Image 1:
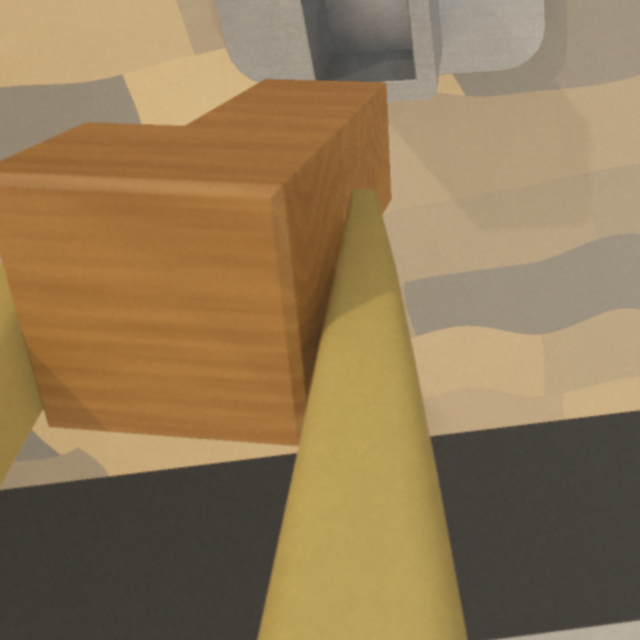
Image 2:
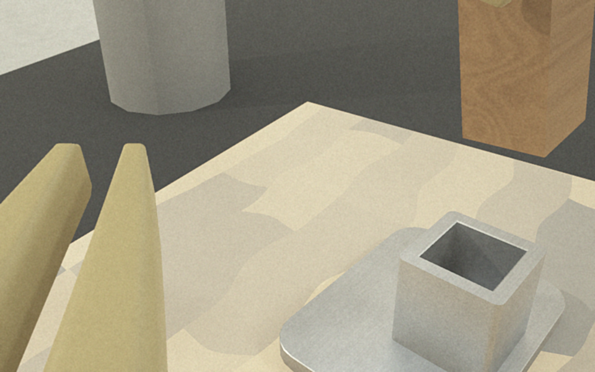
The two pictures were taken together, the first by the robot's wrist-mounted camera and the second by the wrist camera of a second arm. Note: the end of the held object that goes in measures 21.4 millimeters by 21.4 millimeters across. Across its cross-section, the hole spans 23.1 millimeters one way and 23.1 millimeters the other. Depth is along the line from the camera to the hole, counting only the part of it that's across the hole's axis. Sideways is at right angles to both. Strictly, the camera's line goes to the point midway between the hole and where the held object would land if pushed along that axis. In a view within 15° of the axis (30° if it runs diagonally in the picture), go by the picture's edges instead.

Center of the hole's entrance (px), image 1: [358, 33]
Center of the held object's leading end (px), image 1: [330, 140]
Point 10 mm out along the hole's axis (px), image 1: [351, 46]
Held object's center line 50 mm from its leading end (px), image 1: [207, 264]
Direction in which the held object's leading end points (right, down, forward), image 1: [0.10, -0.40, 0.91]
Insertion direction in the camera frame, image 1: [0.00, -0.51, 0.86]
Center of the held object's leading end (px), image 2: [523, 128]
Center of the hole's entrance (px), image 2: [473, 253]
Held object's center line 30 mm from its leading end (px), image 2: [526, 10]
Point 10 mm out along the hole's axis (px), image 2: [478, 225]
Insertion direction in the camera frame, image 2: [0.01, 0.85, 0.52]
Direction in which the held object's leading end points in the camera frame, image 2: [0.17, 0.85, 0.51]
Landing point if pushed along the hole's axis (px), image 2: [495, 263]
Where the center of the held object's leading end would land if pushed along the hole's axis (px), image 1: [362, 64]
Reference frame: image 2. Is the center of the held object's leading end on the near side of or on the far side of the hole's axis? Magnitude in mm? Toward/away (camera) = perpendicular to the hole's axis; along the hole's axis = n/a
Near side, 2.5 mm
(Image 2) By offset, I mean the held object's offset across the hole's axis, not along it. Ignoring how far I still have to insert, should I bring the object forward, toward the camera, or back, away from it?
I should bring it back.
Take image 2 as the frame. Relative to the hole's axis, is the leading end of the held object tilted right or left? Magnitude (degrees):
Right, 9°
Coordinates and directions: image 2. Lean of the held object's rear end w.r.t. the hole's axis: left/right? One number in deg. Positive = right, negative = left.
-9
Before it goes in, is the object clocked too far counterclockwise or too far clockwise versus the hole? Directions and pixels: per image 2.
clockwise
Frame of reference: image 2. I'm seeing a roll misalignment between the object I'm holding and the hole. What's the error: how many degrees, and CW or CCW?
4° CW
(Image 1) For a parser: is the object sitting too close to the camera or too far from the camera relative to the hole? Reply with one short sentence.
It is too far from the camera.
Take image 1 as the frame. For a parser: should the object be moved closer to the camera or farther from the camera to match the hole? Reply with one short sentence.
It should be moved closer to the camera.
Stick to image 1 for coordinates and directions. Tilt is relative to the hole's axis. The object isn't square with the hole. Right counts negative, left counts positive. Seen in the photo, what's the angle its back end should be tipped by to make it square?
-9°
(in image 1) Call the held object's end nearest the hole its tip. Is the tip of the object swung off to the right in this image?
Yes.
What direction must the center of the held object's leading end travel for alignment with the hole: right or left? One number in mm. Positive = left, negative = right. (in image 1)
3.5
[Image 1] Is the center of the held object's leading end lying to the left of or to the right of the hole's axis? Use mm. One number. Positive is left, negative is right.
-3.5
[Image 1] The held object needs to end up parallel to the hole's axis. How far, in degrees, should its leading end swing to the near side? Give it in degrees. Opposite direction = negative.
3
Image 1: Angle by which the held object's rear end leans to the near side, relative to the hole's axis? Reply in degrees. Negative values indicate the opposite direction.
3
